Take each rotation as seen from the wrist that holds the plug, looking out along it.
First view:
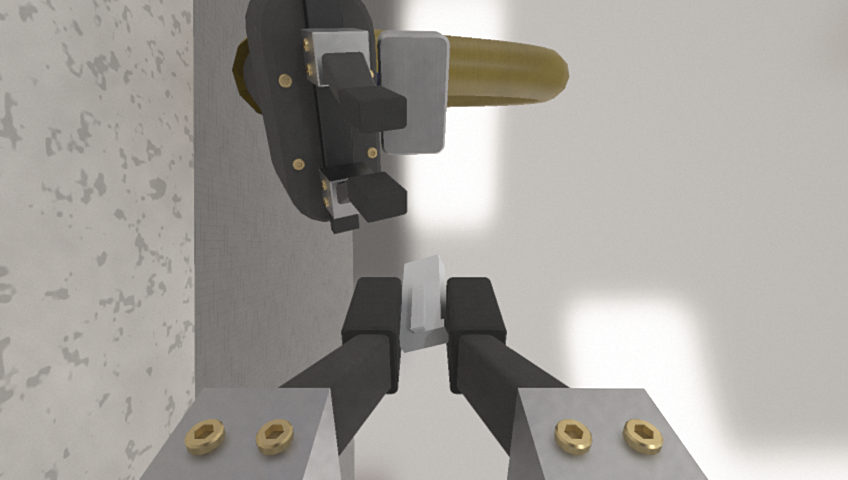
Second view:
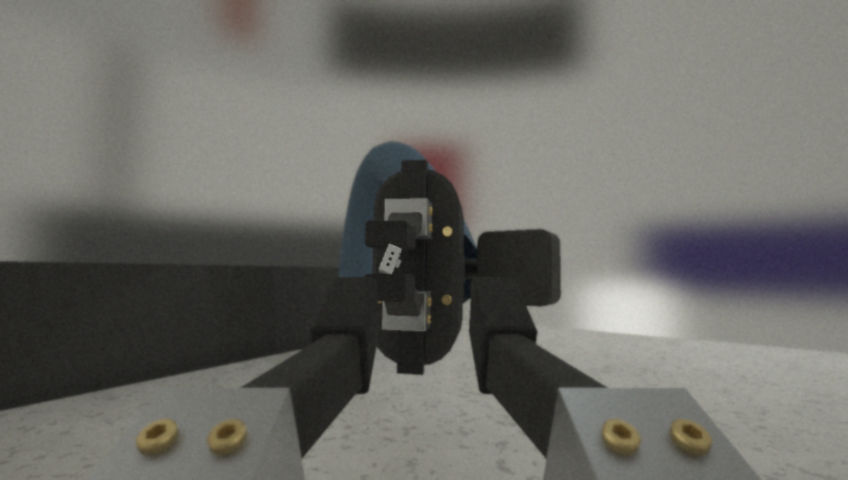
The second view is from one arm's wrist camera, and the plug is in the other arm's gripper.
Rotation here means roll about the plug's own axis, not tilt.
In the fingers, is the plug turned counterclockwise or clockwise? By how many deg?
20.8° counterclockwise
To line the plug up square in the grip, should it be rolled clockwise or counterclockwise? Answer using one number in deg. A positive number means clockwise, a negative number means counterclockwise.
20.8
